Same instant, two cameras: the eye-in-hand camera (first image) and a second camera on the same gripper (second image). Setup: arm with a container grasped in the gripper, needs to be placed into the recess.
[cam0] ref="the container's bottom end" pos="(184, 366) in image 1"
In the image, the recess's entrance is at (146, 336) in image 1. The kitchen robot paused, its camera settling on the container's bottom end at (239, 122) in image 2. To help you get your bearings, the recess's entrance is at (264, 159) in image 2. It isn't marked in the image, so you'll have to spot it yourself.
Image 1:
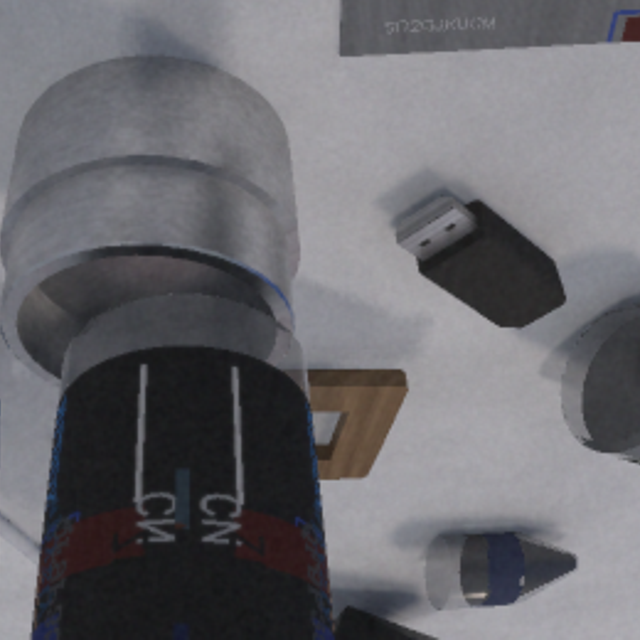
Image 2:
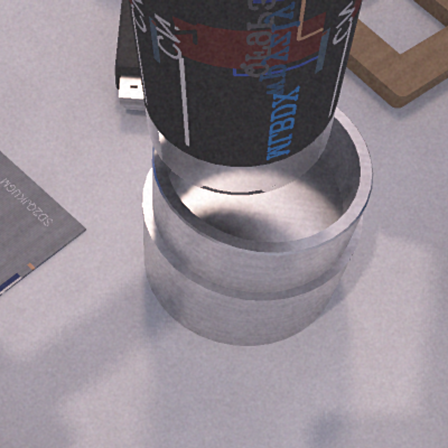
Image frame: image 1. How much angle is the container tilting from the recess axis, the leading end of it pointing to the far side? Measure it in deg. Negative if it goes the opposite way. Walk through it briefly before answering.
Leading end at (184, 366)
30 mm back along its center line: (183, 540)
If it were straight, that would be at (183, 551)
The difference has a component of 9.9 px to the near side
At about 2.65 px/mm, that's 9.9 / 2.65 = 3.7 mm
Its tail end leans asin(3.7 / 30) = 7° that way, so its leading end points to the far side
=> 7
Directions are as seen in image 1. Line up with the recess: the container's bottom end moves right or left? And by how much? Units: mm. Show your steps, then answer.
Leading end at (184, 366), recess at (146, 336)
Gap along the axis ≈ 7.4 mm
Pushed straight in, it lands at (184, 326)
Its miss has a component of 38.2 px right
Scale that way ≈ 6.41 px/mm
Offset = 38.2 / 6.41 = 6.0 mm
=> 6.0 mm left
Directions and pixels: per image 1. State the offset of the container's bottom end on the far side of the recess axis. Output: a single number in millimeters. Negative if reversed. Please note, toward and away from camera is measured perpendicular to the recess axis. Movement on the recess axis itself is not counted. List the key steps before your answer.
Image 1: leading end at (184, 366), recess at (146, 336)
Image 2: leading end at (239, 122), recess at (264, 159)
Let g be the gap along the axis, d the offset away from image 1's camera, and s the offset to the right in image 1
s ≈ 6.0 mm
In image 1 it looks 4.4 mm out along the axis: 0.83 g + 0.56 d - 0.01 s = 4.4
In image 2 it looks -6.5 mm across the axis (right is positive): 0.61 d - 0.79 s = -6.5
Solving: g = 7.3 mm, d = -2.9 mm
=> -2.9
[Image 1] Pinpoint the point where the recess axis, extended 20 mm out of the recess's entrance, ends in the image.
(142, 448)
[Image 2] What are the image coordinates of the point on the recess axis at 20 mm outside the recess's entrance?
(280, 86)
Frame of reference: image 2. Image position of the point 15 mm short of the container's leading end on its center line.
(241, 68)
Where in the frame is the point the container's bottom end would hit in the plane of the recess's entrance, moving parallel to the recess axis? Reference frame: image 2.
(234, 147)
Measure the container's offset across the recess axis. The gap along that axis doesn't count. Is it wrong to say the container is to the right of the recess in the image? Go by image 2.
Yes
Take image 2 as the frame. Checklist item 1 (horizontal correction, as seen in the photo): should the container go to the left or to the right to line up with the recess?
Right
